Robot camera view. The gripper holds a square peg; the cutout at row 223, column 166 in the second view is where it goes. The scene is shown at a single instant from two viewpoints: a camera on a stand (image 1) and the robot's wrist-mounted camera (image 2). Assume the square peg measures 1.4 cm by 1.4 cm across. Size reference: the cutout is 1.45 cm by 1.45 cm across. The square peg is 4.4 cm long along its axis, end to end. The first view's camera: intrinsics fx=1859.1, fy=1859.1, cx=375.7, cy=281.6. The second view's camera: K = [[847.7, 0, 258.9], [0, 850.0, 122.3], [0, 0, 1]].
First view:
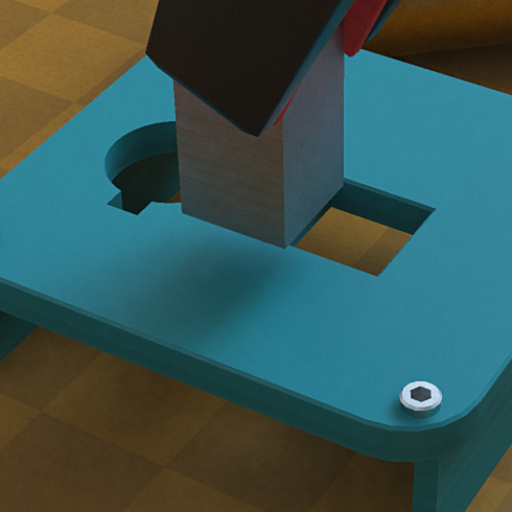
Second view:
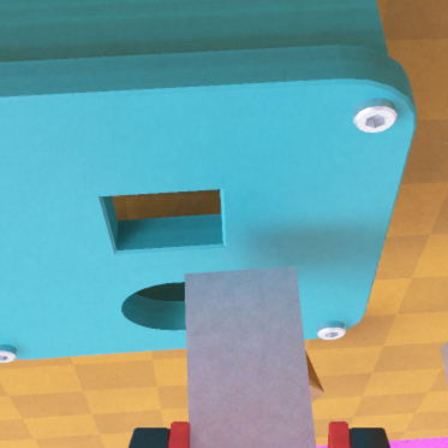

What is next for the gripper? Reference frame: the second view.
Move the square peg 9.4 mm left and 6.9 mm towards the camera. Then slide it straight in.
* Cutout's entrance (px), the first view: (353, 223)
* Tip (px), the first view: (263, 199)
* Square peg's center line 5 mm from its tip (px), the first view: (262, 165)
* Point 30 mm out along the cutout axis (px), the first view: (354, 14)
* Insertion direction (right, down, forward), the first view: [-0.01, 0.77, 0.64]
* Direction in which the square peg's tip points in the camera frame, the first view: [-0.02, 0.77, 0.64]
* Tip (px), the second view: (241, 293)
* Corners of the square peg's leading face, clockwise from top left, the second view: (184, 273), (296, 265), (292, 311), (191, 318)
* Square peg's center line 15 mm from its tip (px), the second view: (249, 407)
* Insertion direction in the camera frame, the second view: [-0.08, -0.81, 0.59]
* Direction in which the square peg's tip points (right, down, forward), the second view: [-0.08, -0.81, 0.59]
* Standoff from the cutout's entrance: 7.2 mm
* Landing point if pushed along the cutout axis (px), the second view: (237, 245)
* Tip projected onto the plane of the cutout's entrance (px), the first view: (264, 246)

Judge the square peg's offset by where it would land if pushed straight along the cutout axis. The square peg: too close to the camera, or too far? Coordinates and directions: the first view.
Too close

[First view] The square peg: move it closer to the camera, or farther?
Farther
